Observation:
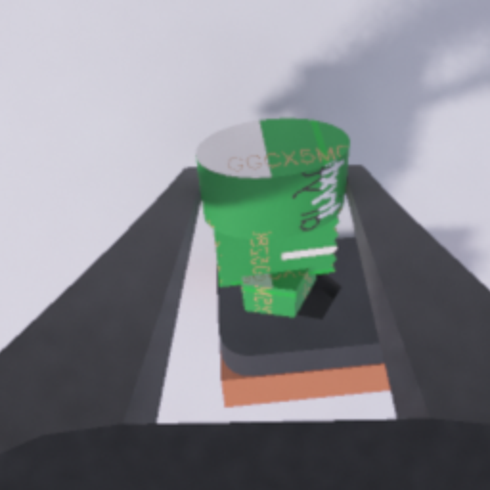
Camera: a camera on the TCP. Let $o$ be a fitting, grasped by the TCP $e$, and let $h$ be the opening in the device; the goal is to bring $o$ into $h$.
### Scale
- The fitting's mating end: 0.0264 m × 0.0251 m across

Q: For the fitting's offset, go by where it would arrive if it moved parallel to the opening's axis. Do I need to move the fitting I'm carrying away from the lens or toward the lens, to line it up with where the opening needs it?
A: I need to move it away from the lens.

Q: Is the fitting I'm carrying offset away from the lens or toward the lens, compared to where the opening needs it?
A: It's offset toward the lens.

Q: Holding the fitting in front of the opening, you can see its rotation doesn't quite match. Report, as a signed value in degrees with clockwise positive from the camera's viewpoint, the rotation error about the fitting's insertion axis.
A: -3.2 degrees

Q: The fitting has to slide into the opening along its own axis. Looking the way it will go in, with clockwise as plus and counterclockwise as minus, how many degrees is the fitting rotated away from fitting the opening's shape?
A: -3.2°

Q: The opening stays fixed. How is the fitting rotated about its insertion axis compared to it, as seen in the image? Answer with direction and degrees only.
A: counterclockwise 3.2 degrees

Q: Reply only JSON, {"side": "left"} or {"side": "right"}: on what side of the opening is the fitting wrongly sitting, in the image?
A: {"side": "left"}

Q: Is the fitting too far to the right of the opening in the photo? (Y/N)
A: N

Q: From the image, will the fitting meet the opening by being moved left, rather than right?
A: No
